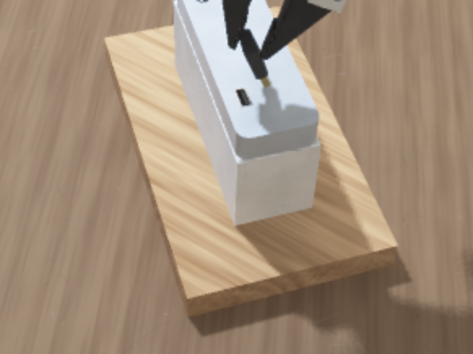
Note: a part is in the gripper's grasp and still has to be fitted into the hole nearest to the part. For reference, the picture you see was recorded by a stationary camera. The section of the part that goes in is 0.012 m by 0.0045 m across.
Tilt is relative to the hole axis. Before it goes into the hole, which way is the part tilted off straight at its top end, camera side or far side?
Camera side
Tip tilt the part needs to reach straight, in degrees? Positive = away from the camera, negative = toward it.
-9°
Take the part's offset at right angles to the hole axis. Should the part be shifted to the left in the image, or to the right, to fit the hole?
It should be shifted to the left.
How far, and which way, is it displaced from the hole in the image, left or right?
12 mm right
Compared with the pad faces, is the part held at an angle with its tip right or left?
Right
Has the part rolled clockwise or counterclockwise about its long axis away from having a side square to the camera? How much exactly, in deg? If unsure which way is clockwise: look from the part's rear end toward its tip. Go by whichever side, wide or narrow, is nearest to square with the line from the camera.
Clockwise, 7°
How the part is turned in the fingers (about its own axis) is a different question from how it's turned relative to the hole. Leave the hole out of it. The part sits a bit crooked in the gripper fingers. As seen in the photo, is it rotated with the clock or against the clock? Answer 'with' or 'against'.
against
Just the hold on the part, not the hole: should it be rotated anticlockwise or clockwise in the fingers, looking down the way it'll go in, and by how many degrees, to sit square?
Clockwise, 25°
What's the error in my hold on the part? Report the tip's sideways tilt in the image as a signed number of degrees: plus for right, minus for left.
19°
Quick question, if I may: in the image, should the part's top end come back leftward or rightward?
It should come back 19° rightward.
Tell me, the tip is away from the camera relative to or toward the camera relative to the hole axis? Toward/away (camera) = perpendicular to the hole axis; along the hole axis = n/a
Away
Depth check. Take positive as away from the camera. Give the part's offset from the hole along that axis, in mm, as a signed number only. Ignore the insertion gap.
+11
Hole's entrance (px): [243, 97]
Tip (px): [265, 78]
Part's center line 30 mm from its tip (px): [249, 46]
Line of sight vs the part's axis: 39°
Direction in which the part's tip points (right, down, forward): [0.27, 0.52, 0.81]
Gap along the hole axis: 4 mm
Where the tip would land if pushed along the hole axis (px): [264, 83]
